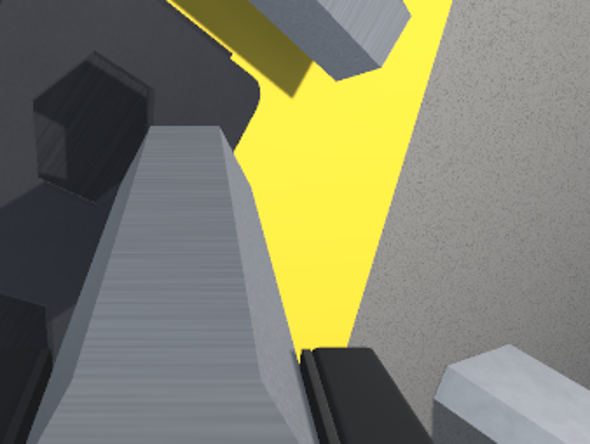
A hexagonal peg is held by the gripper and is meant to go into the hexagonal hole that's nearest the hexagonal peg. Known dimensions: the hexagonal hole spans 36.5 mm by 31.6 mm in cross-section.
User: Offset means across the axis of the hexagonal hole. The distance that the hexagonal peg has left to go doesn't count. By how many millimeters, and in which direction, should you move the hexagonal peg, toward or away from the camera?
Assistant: 20 mm toward the camera

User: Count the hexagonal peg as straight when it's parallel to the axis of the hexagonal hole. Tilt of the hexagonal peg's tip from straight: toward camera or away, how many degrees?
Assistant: Away, 32.3°

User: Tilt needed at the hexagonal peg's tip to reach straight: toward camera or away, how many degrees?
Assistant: Toward, 32.3°
